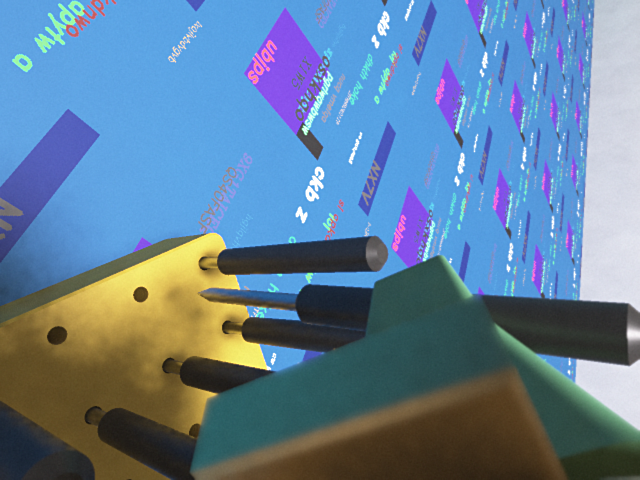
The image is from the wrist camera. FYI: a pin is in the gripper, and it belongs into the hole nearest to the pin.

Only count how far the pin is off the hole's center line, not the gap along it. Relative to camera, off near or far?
Far

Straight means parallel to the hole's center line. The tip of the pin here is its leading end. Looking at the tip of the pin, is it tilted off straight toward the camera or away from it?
Toward

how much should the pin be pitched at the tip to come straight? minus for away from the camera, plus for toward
-3°

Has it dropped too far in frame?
No

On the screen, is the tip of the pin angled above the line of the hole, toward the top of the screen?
Yes

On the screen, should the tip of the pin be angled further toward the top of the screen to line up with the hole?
No
